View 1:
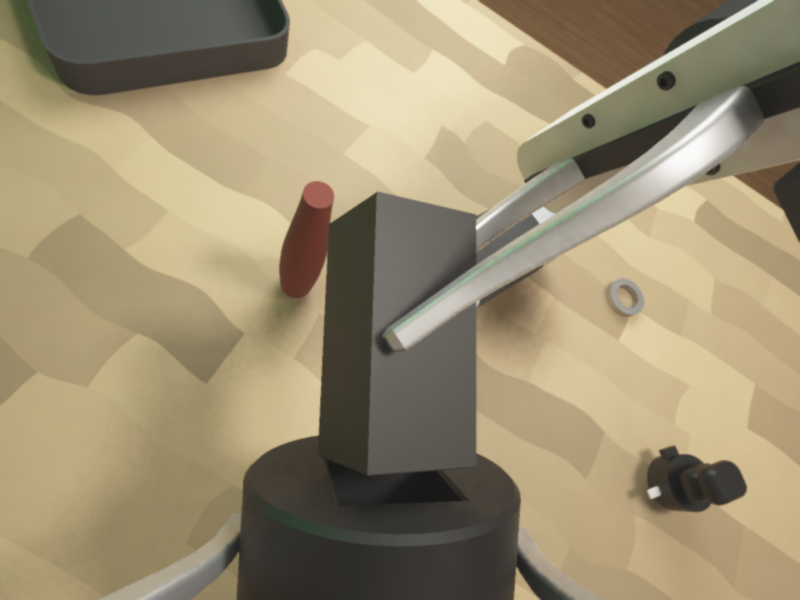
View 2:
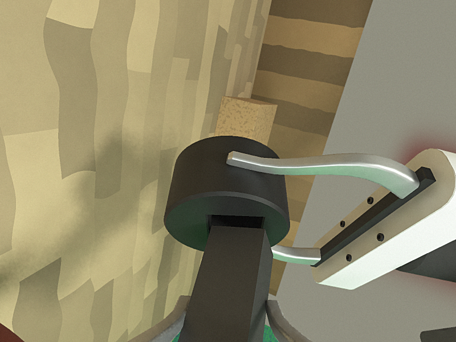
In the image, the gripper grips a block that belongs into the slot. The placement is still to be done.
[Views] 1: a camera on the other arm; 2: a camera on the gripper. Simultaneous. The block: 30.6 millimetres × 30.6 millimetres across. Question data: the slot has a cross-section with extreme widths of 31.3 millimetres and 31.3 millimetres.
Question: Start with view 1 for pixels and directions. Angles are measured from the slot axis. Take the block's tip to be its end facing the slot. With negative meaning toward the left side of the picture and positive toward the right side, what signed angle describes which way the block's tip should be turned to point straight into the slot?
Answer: -2.3°
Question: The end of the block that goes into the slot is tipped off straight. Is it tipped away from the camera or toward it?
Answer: toward
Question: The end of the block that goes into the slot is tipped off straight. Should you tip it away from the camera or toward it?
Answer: away
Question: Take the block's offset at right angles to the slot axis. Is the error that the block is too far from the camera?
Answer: No
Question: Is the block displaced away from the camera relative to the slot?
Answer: No
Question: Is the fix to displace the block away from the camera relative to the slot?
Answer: Yes
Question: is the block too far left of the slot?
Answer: no
